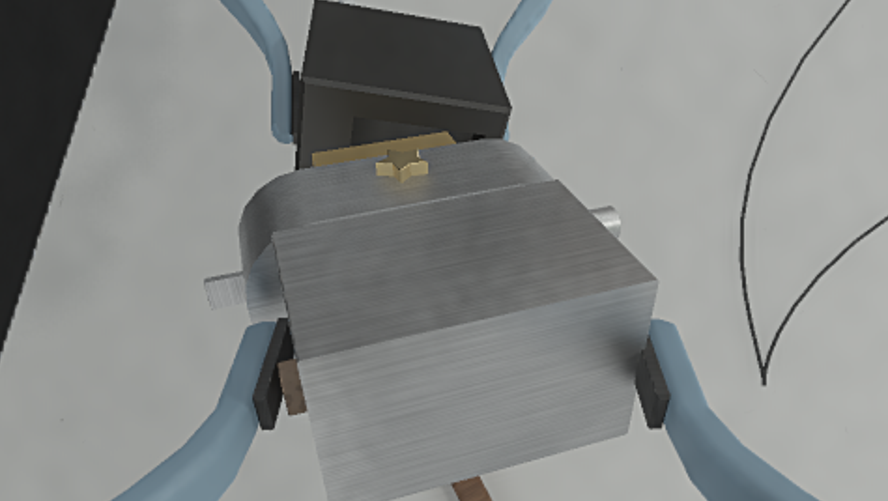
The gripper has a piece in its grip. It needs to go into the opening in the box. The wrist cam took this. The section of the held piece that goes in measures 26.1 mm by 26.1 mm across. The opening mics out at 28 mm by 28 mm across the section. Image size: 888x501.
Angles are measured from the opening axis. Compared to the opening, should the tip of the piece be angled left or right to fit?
Right.
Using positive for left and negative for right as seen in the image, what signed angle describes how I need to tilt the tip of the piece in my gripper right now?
-12°
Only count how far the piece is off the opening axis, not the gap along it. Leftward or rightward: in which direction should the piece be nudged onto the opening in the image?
Rightward
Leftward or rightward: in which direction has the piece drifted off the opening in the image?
Leftward
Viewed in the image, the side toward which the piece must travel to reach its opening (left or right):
Right
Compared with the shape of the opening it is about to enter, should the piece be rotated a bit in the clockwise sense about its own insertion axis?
Yes
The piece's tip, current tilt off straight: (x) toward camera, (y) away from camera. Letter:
y
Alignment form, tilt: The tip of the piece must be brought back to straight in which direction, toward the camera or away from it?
The tip must be brought back 4° toward the camera.
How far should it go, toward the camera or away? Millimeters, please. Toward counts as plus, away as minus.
-4.6 mm
